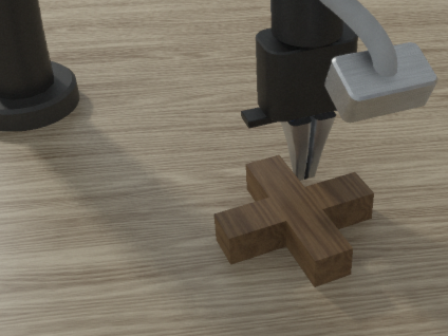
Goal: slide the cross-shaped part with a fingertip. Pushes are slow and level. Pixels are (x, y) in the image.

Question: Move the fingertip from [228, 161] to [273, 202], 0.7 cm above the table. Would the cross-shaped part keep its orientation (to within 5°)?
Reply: Yes.
